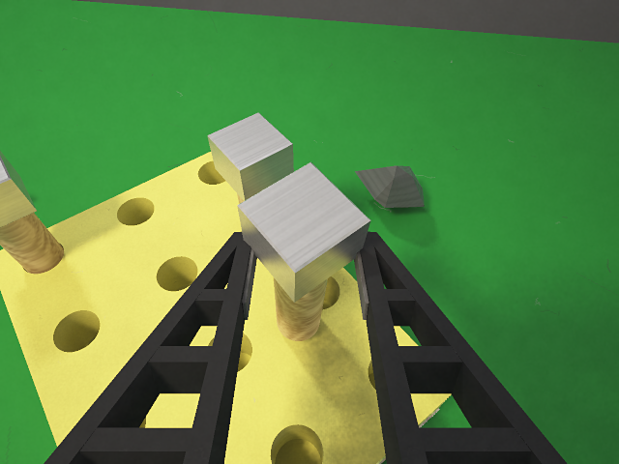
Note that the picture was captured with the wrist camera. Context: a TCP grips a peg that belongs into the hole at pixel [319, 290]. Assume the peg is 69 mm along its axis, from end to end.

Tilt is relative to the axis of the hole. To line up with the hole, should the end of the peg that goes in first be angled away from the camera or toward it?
toward
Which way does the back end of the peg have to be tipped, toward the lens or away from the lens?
Away from the lens
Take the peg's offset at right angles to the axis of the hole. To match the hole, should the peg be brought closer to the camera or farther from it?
Farther
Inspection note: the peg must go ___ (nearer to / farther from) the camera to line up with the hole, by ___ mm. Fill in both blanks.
Farther from, 13.5 mm
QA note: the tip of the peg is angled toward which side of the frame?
Left
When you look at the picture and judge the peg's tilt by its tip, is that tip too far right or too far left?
The tip is too far left.
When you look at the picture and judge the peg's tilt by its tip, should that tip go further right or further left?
The tip should go further right.
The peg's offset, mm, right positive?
-7.5 mm
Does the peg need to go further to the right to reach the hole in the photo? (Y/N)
Y
